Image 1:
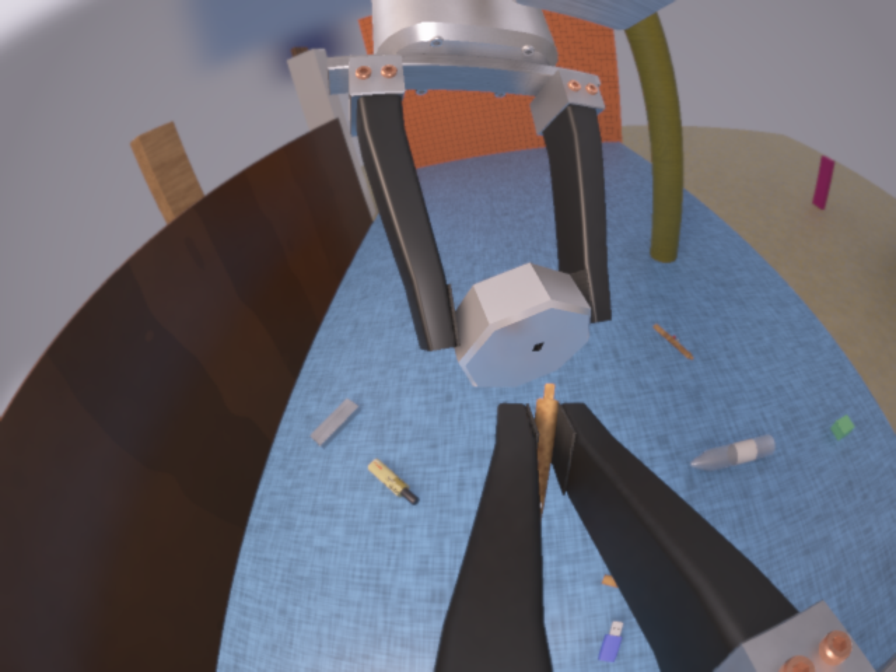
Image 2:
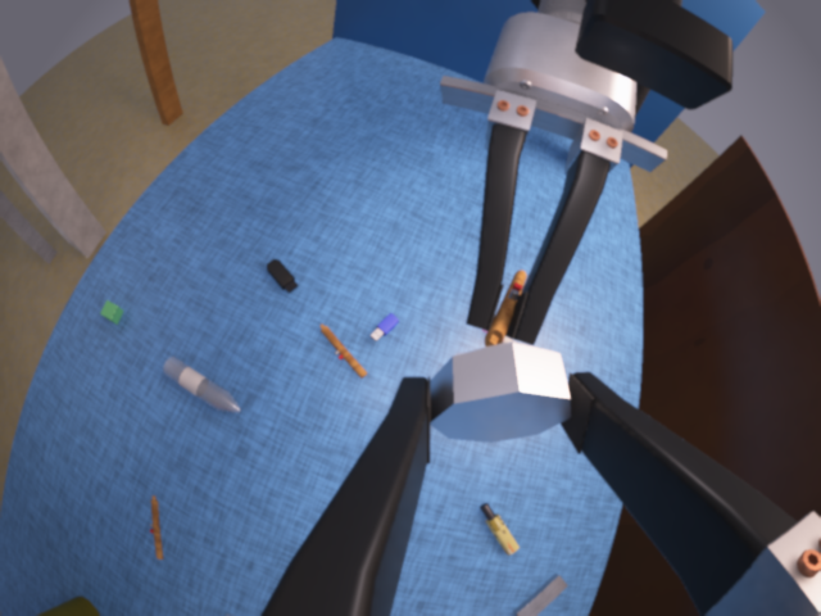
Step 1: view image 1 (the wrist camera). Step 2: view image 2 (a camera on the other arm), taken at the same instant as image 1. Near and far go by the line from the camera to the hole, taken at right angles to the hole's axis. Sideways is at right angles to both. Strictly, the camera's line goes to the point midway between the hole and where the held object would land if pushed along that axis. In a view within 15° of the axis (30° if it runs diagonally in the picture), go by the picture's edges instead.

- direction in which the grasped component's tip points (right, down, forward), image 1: [0.16, -0.95, 0.27]

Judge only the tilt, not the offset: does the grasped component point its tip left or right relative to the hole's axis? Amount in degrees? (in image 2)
left, 16.5 degrees
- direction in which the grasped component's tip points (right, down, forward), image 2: [-0.37, 0.42, -0.83]
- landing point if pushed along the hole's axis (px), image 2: (493, 376)
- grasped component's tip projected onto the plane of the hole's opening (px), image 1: (535, 352)
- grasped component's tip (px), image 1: (549, 384)

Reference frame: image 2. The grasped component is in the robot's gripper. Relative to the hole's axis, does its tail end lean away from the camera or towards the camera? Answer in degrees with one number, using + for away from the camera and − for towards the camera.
28.1

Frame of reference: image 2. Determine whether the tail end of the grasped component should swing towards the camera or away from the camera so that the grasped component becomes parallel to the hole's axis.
towards

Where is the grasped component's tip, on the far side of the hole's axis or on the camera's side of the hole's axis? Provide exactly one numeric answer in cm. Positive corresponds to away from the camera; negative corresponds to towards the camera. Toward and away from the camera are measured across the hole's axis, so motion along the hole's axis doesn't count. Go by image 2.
0.3

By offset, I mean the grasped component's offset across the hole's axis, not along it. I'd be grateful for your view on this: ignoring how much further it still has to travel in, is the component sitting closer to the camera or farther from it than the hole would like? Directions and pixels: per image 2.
farther
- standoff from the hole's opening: 1.2 cm
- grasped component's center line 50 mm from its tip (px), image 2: (513, 292)
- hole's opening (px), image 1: (537, 347)
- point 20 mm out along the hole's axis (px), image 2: (489, 322)
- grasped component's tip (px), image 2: (490, 346)

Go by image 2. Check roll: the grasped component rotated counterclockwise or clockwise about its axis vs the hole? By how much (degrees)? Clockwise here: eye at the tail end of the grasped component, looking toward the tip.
Can't tell exactly from this view: somewhere between 3.0 degrees clockwise and 29.0 degrees counterclockwise. I'd look again from closer, or from another side.
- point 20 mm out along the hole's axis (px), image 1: (564, 404)
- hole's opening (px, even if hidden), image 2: (495, 372)
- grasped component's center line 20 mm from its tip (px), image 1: (541, 452)

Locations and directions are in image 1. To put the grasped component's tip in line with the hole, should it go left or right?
right

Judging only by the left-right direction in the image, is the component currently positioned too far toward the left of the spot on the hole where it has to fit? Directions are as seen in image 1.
Yes
